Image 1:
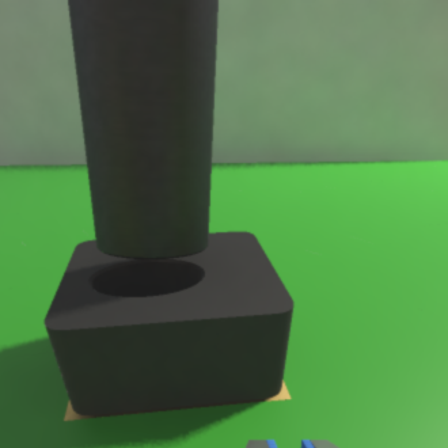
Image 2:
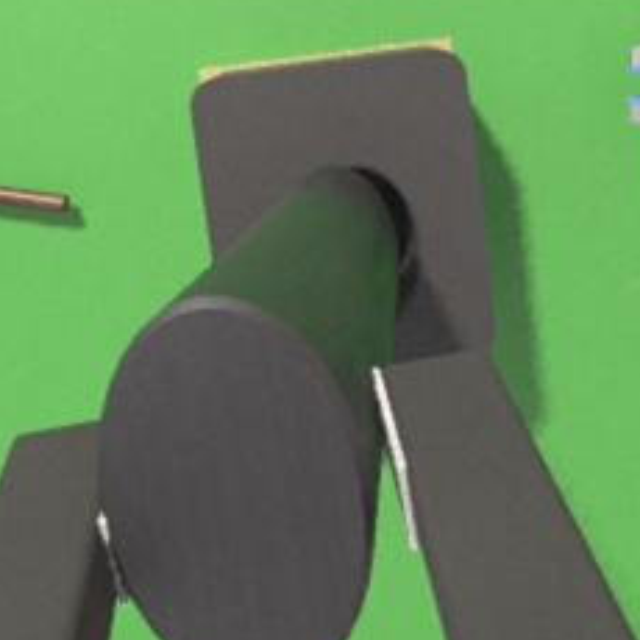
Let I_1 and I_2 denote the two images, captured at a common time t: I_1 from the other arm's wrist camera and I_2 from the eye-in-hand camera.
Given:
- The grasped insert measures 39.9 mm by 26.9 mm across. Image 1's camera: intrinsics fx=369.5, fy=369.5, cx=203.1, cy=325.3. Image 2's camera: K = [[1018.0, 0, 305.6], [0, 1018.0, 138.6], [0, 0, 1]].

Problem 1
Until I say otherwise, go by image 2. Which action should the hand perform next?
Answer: Tilt the grasped insert's rear end 5° right and 3° down in the image, pivoting on its tip. Twist it 3° clockwise, as seen from its rear end. Shift the grasped insert 5.8 mm right and 2.3 mm down in the image. Then push it straight in.
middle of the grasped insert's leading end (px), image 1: (153, 247)
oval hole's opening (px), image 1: (147, 276)
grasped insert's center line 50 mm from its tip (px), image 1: (147, 81)
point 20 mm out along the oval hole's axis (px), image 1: (140, 222)
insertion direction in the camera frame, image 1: [0.02, 0.81, 0.58]
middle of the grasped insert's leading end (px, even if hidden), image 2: (341, 247)
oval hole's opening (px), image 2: (364, 249)
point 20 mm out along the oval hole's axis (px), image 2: (367, 268)
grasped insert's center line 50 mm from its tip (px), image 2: (322, 291)
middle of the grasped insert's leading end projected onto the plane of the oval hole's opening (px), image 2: (341, 240)
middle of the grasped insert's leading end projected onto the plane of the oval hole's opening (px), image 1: (155, 269)
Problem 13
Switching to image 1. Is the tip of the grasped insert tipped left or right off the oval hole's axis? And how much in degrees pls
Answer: left, 4°
